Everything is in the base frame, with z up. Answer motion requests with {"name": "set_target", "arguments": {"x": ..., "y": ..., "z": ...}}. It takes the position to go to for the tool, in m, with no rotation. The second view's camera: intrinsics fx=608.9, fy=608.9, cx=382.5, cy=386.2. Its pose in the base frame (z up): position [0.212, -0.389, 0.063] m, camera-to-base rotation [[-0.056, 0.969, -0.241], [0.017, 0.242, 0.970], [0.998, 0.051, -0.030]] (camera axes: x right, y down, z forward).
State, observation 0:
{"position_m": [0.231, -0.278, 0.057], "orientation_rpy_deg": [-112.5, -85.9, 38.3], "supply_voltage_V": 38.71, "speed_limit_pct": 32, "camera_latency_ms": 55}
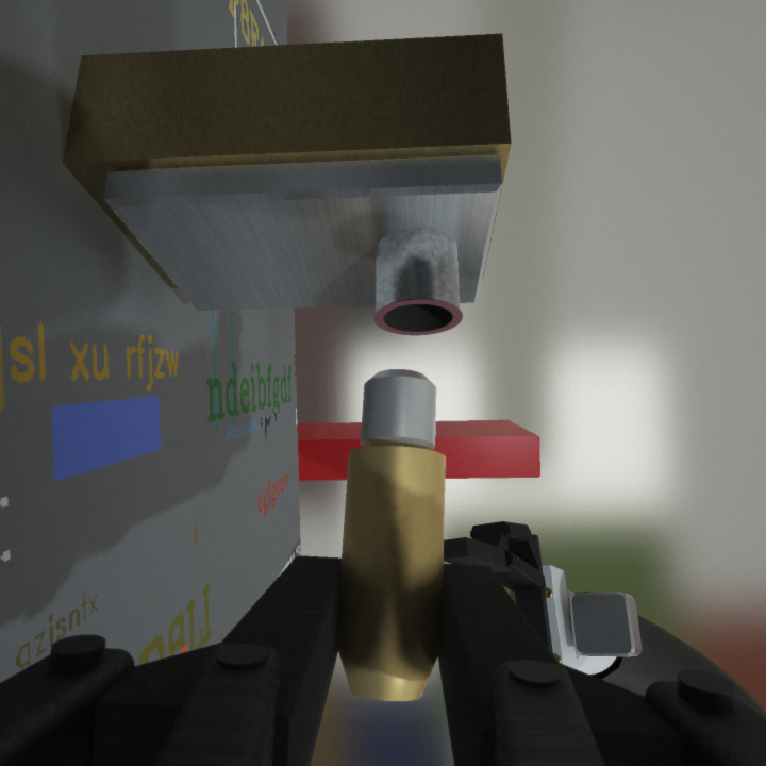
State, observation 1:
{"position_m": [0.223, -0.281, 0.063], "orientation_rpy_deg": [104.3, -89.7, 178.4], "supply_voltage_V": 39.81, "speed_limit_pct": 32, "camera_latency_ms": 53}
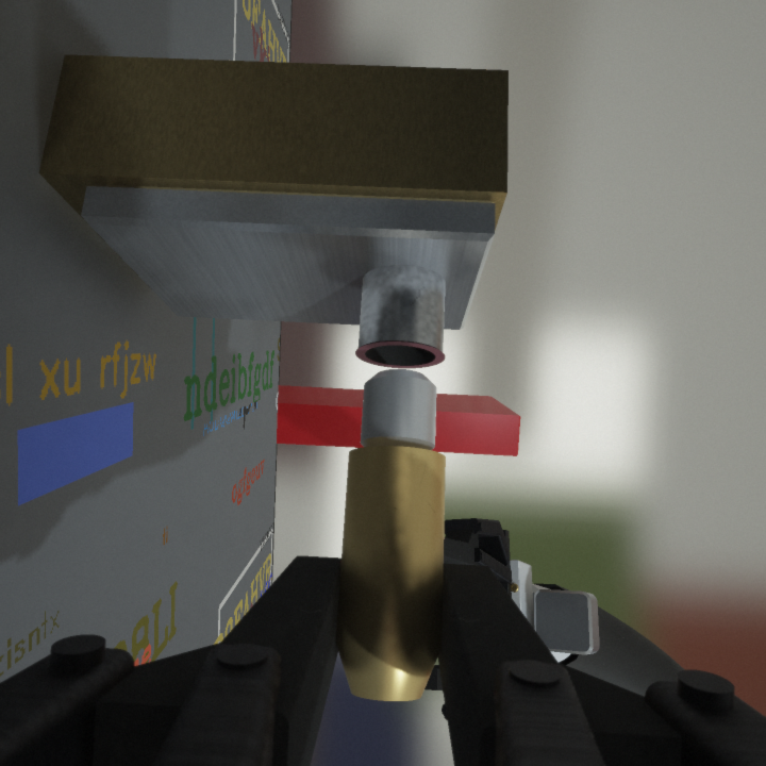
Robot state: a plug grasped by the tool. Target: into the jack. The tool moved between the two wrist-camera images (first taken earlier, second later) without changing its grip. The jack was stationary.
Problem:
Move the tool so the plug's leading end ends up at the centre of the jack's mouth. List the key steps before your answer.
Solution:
Now at [0.223, -0.281, 0.063]
Move by [-0.006, 0.008, 0.000]
x: 0.223 - 0.006 = 0.217
y: -0.281 + 0.008 = -0.273
z: 0.063 + 0.000 = 0.063
Final answer: {"name": "set_target", "arguments": {"x": 0.217, "y": -0.273, "z": 0.063}}
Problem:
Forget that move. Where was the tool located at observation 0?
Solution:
[0.231, -0.278, 0.057]
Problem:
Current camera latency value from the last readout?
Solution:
53 ms
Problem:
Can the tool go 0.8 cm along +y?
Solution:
{"name": "set_target", "arguments": {"x": 0.223, "y": -0.273, "z": 0.063}}
